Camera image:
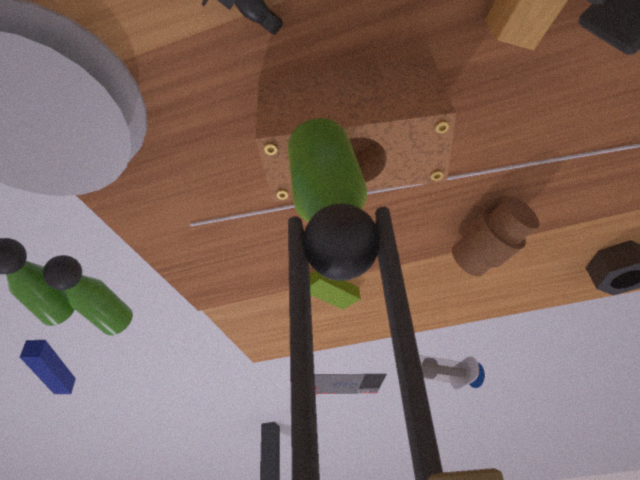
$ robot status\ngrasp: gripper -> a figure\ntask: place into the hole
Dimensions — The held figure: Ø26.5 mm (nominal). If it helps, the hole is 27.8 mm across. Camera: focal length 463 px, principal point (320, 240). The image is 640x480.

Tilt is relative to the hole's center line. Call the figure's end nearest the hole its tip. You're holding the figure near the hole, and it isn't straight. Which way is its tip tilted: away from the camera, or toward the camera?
away
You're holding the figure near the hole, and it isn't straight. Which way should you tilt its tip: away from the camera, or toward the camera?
toward
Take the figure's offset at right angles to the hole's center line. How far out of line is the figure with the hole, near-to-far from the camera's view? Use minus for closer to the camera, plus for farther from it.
-14 mm
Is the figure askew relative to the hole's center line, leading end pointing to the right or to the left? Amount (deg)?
5° left
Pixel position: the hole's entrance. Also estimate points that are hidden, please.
(356, 162)
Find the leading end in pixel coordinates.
(318, 147)
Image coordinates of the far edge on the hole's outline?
(358, 184)
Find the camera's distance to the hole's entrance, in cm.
21.3 cm
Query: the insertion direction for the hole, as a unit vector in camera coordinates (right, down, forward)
[-0.05, -0.77, 0.64]
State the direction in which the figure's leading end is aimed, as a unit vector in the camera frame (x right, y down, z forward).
[-0.11, -0.59, 0.80]
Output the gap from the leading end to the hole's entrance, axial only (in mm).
4
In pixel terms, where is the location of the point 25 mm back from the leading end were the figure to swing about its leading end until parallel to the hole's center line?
(322, 188)
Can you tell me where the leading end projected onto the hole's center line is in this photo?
(357, 168)
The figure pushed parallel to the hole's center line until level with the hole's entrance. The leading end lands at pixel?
(318, 141)
